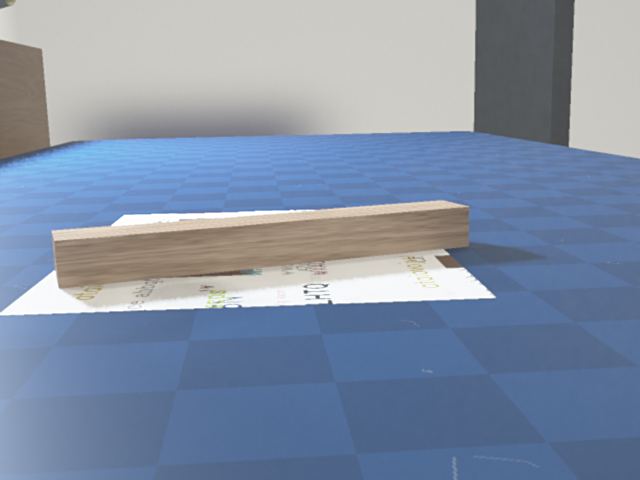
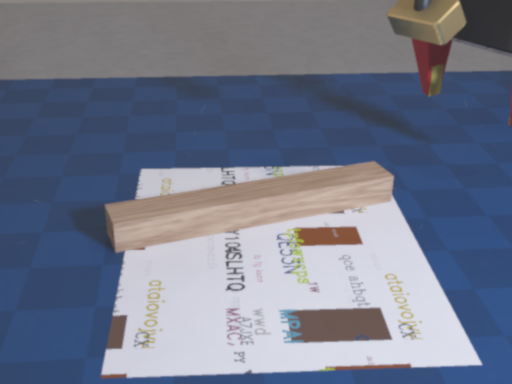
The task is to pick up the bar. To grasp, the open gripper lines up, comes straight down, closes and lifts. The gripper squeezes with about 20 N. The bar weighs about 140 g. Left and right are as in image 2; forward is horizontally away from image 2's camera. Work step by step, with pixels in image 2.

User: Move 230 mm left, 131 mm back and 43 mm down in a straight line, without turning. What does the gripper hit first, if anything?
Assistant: Path of the gripper's tip: [472, 108] to [239, 205]
Height above the table: 57 mm to 13 mm
Nothing is in the way.
Answer: Nothing
